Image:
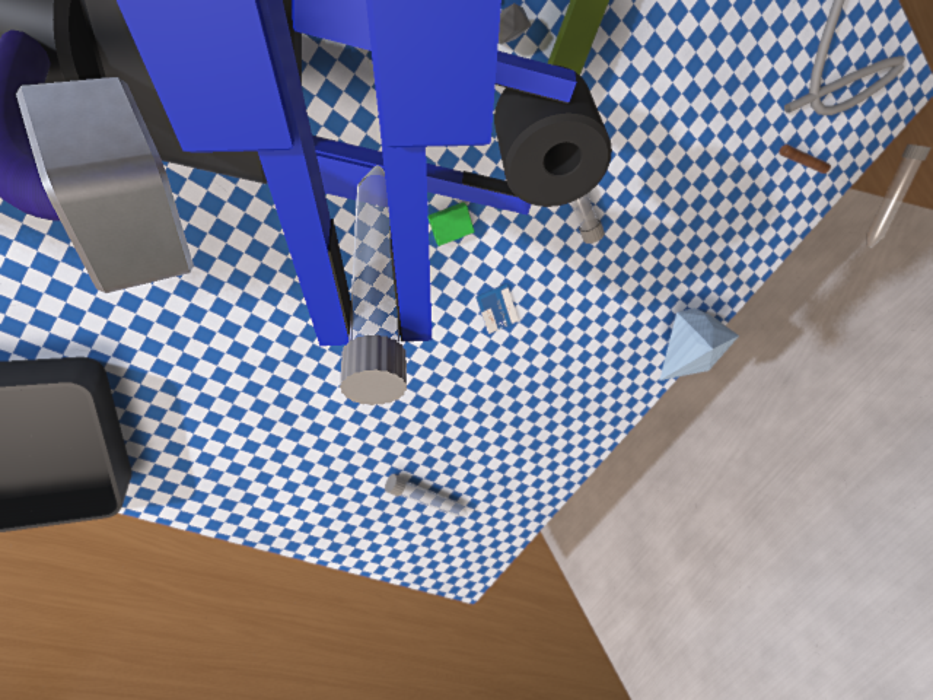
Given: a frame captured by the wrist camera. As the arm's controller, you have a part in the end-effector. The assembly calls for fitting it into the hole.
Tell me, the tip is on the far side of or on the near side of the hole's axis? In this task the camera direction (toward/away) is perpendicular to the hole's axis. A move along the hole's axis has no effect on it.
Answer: near side
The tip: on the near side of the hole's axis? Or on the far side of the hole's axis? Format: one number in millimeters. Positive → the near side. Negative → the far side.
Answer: 34.9
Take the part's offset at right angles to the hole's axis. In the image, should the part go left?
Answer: No
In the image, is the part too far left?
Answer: Yes
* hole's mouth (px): (562, 160)
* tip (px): (377, 169)
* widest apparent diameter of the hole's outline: 39 px
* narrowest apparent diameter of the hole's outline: 31 px
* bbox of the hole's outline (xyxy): [543, 143, 581, 175]
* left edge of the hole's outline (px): (543, 163)
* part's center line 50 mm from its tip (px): (375, 284)
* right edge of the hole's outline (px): (581, 156)
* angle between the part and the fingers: 90°
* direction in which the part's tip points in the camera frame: [-0.08, -0.81, 0.58]
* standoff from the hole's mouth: 33.6 mm
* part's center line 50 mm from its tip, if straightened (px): (376, 285)
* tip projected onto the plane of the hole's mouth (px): (378, 112)
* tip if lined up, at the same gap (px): (580, 215)
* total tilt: 0°
